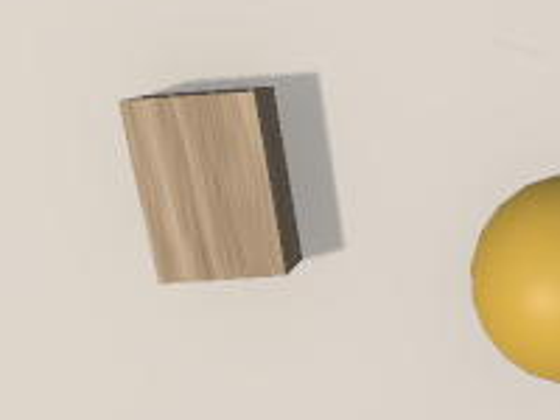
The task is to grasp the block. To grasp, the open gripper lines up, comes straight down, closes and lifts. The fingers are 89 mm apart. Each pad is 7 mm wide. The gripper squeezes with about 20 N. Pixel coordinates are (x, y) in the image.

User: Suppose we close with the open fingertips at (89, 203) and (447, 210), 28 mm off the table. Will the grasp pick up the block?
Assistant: No
